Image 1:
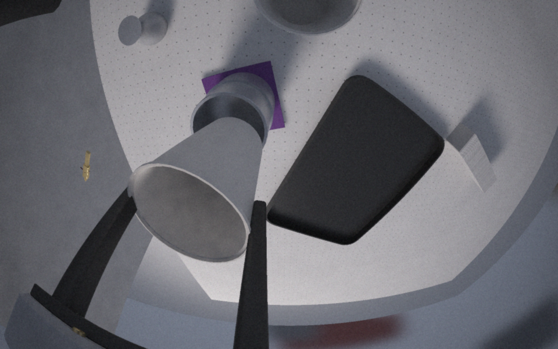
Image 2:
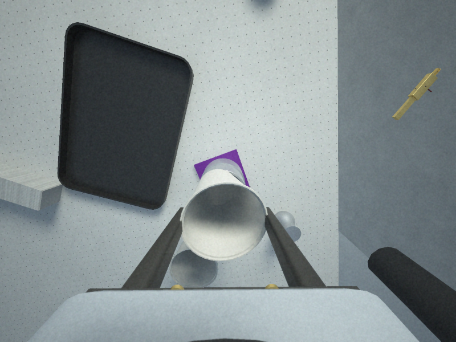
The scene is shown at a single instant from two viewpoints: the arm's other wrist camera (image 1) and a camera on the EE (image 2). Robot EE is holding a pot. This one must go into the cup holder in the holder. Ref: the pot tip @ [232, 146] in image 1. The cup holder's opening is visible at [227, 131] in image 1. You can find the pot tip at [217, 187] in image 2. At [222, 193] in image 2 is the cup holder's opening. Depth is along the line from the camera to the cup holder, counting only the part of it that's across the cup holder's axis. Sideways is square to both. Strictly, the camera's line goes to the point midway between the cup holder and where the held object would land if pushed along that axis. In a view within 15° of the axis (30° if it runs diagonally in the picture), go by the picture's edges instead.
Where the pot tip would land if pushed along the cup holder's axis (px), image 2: [218, 186]
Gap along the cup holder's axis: 4.5 mm
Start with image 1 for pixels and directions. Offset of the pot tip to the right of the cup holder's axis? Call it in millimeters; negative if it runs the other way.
8.0
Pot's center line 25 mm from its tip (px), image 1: [219, 164]
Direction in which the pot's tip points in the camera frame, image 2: [-0.13, -0.26, 0.96]
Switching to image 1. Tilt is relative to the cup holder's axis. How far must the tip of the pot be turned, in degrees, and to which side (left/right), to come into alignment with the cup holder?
6 degrees, left
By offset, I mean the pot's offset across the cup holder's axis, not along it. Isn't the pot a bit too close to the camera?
No
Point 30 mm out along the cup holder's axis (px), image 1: [216, 152]
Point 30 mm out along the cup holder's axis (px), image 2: [221, 205]
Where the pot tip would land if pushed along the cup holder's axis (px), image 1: [233, 143]
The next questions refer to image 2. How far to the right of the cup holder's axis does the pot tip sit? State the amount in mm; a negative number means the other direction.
-5.8
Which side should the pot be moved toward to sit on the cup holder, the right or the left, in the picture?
right
